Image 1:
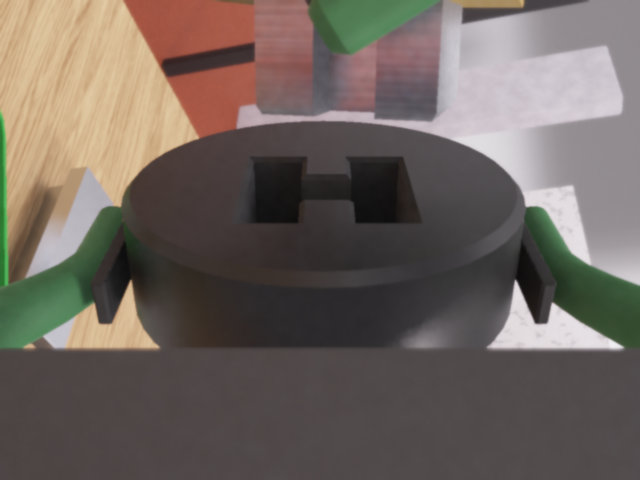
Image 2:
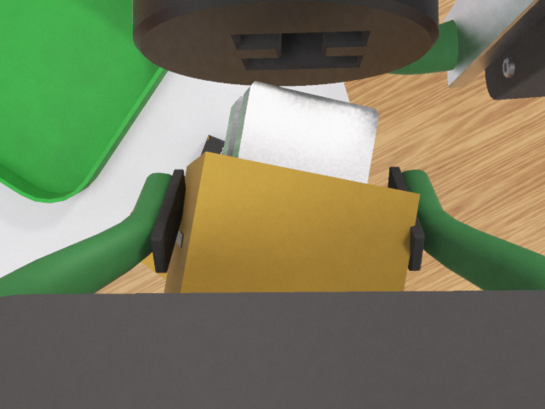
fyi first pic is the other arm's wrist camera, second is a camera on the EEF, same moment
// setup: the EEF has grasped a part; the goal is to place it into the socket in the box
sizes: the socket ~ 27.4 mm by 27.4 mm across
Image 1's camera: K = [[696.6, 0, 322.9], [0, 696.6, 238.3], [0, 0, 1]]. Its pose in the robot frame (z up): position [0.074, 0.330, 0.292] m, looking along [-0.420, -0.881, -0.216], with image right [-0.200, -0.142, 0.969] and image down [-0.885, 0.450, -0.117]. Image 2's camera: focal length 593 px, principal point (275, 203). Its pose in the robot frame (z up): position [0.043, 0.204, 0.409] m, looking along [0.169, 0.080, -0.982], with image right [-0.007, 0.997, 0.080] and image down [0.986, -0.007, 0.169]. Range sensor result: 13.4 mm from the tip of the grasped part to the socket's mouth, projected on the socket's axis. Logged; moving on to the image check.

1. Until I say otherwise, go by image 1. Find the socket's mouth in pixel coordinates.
(326, 186)
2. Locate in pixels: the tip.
(363, 109)
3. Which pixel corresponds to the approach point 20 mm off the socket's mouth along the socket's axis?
(326, 69)
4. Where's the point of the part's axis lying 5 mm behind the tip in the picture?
(364, 77)
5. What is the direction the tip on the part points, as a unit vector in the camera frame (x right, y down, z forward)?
[-0.01, 0.96, 0.28]
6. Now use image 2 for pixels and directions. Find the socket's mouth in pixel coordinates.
(301, 52)
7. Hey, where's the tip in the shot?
(300, 105)
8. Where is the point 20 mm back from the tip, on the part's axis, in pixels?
(284, 193)
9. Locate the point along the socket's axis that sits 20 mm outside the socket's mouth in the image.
(302, 138)
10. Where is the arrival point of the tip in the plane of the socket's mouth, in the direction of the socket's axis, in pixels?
(299, 45)
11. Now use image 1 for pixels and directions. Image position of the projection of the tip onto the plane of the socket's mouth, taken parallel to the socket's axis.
(361, 185)
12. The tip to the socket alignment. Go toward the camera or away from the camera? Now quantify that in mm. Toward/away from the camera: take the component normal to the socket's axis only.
Toward, 0.5 mm
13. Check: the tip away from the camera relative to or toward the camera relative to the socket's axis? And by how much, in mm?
Away, 0.5 mm
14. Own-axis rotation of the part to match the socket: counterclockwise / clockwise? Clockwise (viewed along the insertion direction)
Counterclockwise
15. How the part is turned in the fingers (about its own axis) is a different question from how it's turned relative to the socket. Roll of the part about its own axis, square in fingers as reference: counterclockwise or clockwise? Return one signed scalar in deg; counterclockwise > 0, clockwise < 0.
-14
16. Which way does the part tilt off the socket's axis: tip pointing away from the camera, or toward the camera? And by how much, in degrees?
Toward, 11°
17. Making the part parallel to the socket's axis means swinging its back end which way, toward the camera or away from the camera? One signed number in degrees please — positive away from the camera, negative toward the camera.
-11
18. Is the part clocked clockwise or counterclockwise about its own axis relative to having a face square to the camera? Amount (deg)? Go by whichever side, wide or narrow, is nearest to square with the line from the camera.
Clockwise, 13°
